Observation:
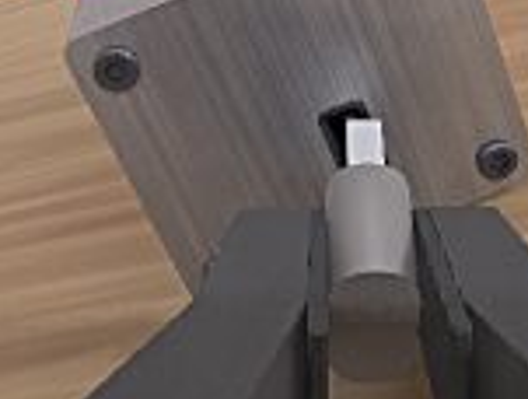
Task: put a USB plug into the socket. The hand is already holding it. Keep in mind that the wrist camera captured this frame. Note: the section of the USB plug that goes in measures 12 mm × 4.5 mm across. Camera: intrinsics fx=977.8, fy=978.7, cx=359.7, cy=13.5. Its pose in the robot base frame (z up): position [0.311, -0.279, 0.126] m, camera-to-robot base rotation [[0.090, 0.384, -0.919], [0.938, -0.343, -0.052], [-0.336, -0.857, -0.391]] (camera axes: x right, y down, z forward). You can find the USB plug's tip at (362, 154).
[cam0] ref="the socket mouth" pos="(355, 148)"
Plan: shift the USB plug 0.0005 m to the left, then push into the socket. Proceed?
No. Swing the USB plug's back end 11 degrees to the right and 7 degrees nearer to the camera, pivoting on its tip. Twist it 20 degrees anticlockwise, as seen from its back end. Then make that move, and push it straight in.
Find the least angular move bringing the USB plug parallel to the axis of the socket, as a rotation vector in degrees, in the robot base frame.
[1, -7, 11]
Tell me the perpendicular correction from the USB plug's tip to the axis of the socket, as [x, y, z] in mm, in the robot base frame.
[0.0, -0.5, 0.5]
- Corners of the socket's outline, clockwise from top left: (323, 118), (357, 104), (386, 177), (354, 190)
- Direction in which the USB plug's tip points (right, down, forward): [-0.04, -0.52, 0.86]
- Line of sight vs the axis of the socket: 30 degrees
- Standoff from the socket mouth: 0.0015 m
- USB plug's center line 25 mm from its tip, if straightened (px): (402, 262)
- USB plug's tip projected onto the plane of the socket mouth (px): (360, 149)
